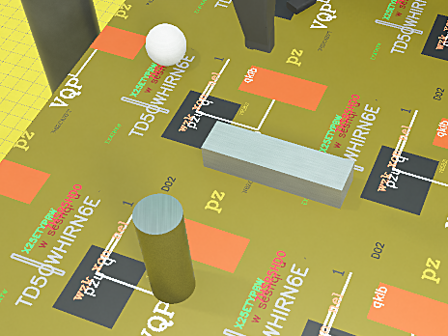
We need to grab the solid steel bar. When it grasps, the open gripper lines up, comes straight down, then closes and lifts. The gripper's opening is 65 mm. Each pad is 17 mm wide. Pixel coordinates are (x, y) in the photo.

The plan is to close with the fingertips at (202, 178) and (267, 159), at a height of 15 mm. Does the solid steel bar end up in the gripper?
No
